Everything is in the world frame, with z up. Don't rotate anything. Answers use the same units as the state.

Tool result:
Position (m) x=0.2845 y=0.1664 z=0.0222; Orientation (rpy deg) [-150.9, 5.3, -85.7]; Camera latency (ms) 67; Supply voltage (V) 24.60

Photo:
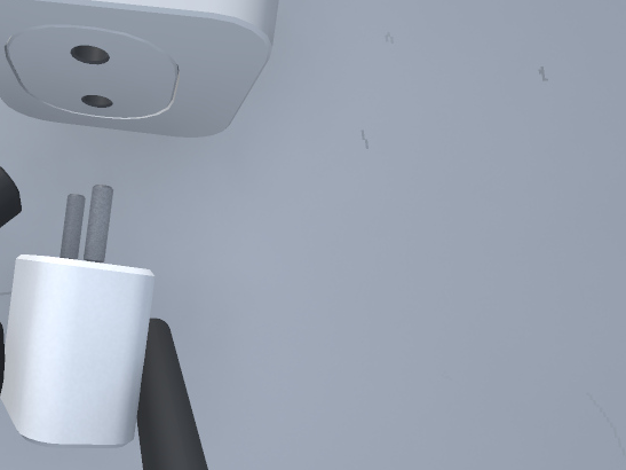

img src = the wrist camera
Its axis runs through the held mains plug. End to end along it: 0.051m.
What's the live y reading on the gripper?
0.1664
